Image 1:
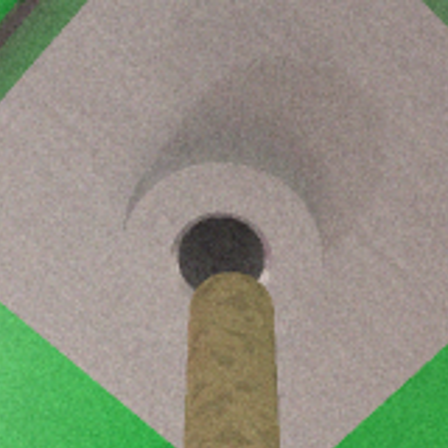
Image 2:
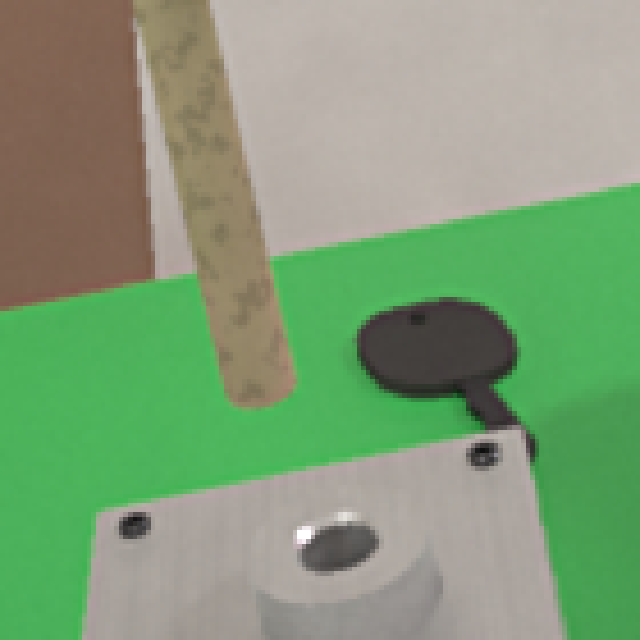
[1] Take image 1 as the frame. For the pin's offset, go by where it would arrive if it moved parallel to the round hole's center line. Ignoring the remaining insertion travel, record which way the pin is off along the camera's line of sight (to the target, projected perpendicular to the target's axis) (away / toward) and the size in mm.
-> Toward, 4 mm

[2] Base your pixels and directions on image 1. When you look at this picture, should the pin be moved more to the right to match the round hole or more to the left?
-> left

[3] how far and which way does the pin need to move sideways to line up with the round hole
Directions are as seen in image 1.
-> 1 mm left

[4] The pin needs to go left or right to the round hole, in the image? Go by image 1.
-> Left

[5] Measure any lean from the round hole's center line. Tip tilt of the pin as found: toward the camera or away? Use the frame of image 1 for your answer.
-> As found, the tip is tilted 1.7° toward the camera.

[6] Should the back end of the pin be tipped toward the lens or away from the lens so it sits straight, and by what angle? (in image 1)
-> Toward the lens, 1.7°

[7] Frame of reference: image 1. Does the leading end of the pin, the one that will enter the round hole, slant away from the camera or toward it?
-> toward
